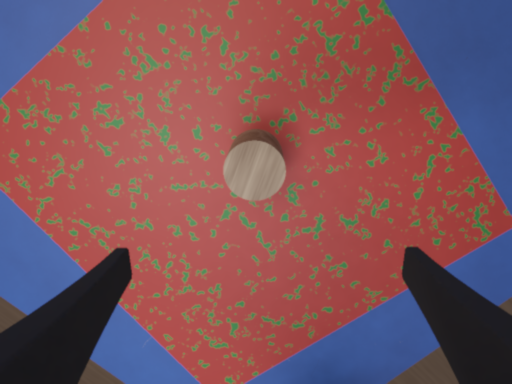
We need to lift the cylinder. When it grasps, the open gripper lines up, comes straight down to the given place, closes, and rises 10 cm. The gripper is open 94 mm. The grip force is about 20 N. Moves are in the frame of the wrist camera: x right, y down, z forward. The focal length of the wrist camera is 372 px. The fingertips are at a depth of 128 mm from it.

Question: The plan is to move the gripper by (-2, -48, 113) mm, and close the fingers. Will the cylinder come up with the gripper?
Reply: Yes

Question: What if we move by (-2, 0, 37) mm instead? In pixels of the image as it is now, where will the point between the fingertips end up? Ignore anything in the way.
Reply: (258, 246)

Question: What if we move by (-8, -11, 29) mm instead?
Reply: (245, 222)

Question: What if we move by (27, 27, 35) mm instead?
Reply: (324, 307)

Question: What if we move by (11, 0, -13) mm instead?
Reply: (303, 269)

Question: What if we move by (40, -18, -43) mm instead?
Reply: (444, 218)

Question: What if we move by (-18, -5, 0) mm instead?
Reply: (212, 246)

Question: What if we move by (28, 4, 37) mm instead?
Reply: (327, 255)

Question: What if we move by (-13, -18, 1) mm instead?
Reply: (229, 209)
